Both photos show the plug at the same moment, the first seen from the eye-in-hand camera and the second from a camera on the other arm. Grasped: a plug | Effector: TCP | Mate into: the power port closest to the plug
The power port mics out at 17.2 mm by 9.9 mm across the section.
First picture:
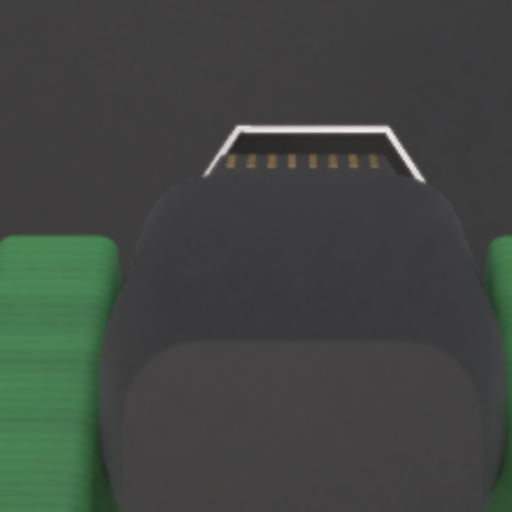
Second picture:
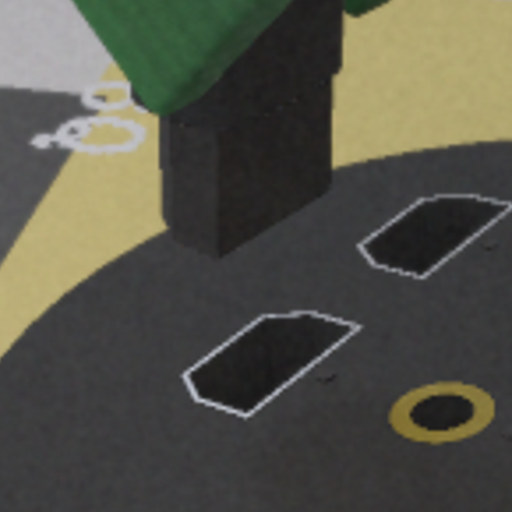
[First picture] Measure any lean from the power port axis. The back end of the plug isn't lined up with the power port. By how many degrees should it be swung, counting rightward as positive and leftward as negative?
-3°
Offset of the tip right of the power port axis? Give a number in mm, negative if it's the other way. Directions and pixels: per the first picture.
0.0
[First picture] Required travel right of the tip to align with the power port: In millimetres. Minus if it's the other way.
0.0
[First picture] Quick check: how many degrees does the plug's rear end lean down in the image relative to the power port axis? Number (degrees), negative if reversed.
+8
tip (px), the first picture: (302, 218)
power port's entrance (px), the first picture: (312, 194)
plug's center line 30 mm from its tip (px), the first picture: (302, 375)
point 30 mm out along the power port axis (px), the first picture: (292, 246)
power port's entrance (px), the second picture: (264, 357)
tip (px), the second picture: (238, 210)
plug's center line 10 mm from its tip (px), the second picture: (238, 114)
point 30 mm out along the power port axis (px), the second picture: (217, 75)
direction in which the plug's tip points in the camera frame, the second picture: [-0.07, 0.86, 0.51]
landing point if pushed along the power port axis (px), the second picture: (263, 357)
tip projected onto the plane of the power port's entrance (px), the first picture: (312, 193)
